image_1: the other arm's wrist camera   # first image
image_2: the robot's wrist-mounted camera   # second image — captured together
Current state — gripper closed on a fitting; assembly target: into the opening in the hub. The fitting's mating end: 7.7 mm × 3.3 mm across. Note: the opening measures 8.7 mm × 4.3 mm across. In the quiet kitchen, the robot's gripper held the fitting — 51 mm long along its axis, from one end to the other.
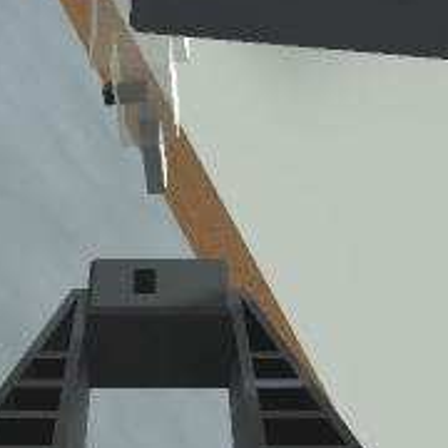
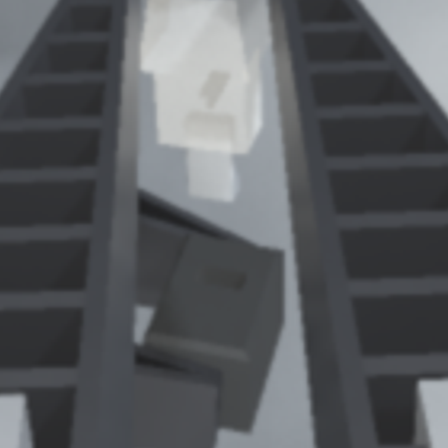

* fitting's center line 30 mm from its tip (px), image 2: (205, 29)
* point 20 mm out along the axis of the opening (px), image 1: (142, 186)
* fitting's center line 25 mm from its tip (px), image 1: (141, 48)
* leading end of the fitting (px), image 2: (213, 193)
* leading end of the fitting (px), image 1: (157, 183)
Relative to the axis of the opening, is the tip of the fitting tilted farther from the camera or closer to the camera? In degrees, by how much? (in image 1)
farther, 2°
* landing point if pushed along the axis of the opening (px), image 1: (157, 281)
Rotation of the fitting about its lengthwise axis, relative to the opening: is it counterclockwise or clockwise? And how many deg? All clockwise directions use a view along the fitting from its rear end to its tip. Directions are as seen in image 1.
clockwise, 1°
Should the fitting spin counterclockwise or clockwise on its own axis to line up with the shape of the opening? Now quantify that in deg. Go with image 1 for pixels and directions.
counterclockwise, 1°
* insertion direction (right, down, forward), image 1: [0.00, 0.82, 0.58]
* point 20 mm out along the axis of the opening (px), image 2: (217, 186)
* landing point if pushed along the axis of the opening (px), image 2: (216, 287)
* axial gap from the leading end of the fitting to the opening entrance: 20.5 mm
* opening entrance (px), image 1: (143, 281)
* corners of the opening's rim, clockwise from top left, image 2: (200, 264), (248, 273), (242, 290), (193, 281)
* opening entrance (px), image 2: (220, 277)
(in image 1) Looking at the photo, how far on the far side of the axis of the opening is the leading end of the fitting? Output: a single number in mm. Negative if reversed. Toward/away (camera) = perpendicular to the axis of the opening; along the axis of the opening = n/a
-0.1
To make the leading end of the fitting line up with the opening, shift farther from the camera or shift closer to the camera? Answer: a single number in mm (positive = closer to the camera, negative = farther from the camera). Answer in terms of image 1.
-0.1
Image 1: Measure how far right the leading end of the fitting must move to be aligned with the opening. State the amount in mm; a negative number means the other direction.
-2.5
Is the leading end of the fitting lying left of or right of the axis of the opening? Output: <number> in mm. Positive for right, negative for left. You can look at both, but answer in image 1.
2.5
